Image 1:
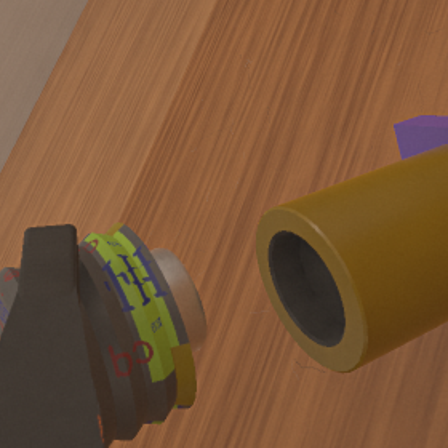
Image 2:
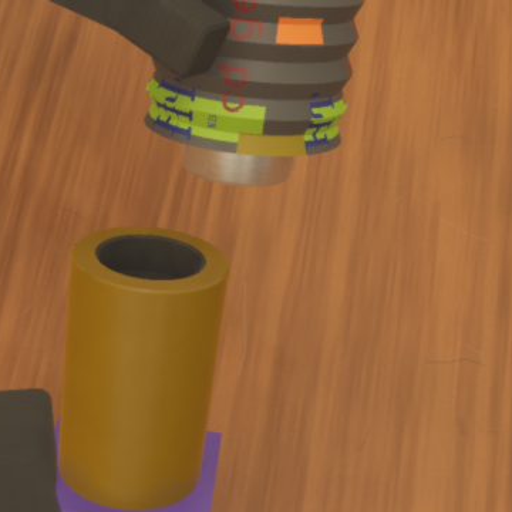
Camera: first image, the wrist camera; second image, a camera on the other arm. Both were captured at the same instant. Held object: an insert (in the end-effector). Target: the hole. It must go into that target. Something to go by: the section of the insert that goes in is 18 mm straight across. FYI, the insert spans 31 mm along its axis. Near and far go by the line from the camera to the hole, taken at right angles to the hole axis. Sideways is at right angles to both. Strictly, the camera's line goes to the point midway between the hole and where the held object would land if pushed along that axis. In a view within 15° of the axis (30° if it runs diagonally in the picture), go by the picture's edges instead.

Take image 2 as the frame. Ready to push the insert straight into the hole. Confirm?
No. Tilt the insert's back end 2.6 deg toward the viewer, pivoting on its leading end. Move the insert 13 mm to the left and 2 mm away from the viewer. Then push it straight in.
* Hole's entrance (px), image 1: (303, 287)
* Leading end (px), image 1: (180, 295)
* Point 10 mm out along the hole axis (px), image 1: (256, 308)
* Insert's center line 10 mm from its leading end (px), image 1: (131, 318)
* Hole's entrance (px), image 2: (150, 256)
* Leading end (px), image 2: (236, 170)
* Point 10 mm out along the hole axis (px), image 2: (156, 201)
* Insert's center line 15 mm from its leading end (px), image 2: (248, 77)
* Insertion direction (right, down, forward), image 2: [-0.09, 0.88, 0.47]
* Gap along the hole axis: 18 mm
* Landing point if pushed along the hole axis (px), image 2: (223, 268)
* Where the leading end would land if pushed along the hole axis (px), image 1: (259, 263)
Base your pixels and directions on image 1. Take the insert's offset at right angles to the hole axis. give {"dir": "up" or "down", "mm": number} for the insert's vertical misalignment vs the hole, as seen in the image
{"dir": "up", "mm": 6}
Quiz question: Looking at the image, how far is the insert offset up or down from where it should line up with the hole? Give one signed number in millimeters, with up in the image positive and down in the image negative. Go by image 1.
+6 mm
